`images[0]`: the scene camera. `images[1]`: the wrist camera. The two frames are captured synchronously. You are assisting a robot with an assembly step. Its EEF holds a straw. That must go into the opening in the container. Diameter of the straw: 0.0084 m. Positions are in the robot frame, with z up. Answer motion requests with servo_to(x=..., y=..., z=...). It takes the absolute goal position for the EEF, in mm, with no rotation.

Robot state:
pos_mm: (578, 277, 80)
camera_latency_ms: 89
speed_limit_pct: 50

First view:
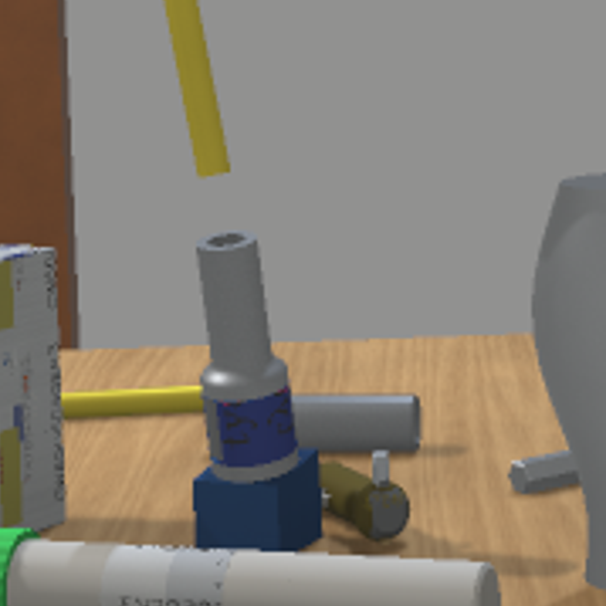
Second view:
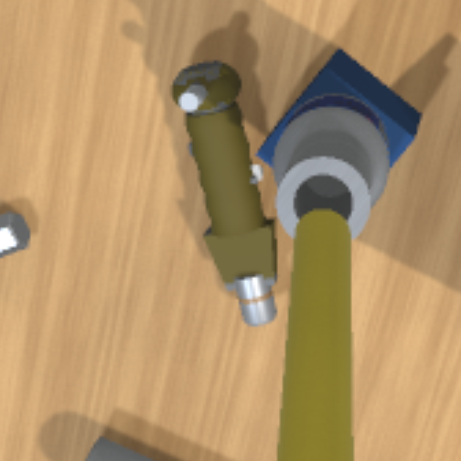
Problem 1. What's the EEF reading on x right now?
578 mm
